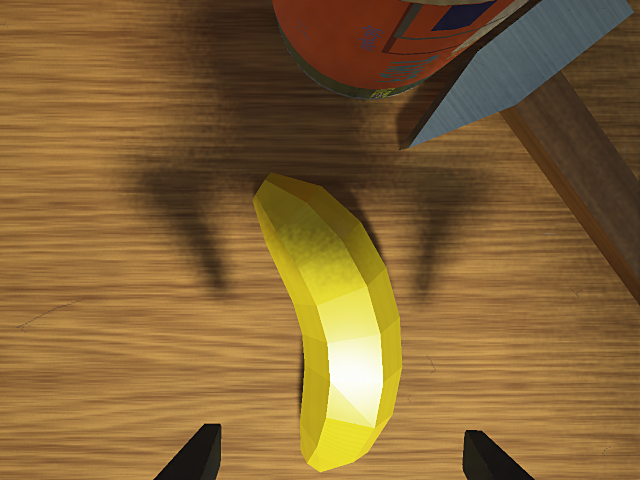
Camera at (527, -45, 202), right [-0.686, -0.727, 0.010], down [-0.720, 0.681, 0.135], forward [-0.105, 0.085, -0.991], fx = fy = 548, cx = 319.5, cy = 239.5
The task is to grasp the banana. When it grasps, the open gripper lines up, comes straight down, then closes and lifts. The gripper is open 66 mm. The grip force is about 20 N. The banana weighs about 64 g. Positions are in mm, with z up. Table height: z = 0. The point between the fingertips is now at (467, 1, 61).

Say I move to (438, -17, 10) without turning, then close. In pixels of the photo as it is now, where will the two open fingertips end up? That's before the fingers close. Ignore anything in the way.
(335, 394) and (514, 399)

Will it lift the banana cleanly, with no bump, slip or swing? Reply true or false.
false
